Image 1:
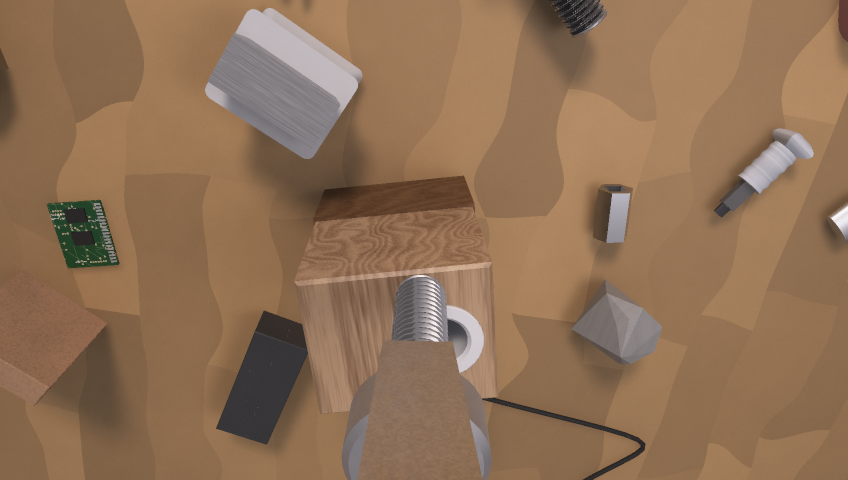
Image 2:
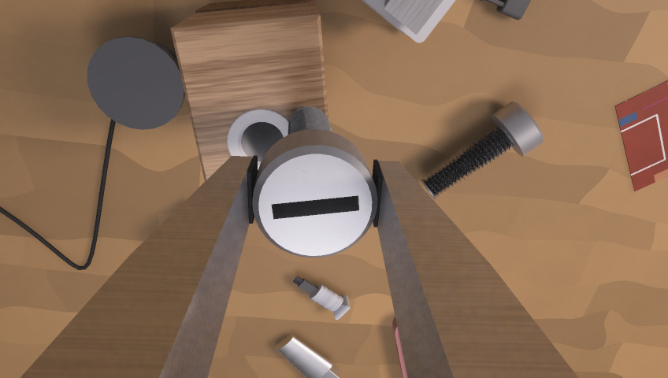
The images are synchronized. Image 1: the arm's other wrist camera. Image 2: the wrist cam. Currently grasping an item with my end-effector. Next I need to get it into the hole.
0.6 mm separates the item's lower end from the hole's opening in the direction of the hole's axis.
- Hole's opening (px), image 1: x=442, y=343
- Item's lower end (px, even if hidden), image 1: x=420, y=295
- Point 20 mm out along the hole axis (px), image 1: x=446, y=372
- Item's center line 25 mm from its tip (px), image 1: x=419, y=330
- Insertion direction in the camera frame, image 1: [-0.03, -0.38, 0.92]
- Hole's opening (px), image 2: x=262, y=143
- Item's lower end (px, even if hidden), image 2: x=308, y=125
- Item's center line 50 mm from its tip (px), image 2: x=311, y=162
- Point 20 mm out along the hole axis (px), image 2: x=260, y=159
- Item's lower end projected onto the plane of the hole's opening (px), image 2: x=308, y=125
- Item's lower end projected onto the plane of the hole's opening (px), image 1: x=420, y=294
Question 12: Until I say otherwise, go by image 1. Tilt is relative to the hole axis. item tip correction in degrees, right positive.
-3
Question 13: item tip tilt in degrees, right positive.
3
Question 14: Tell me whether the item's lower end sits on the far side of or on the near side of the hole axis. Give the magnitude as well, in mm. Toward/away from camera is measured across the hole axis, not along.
Near side, 23.2 mm
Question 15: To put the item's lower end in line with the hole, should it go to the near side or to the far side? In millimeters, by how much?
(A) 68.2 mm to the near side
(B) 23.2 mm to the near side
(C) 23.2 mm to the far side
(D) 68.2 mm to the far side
C
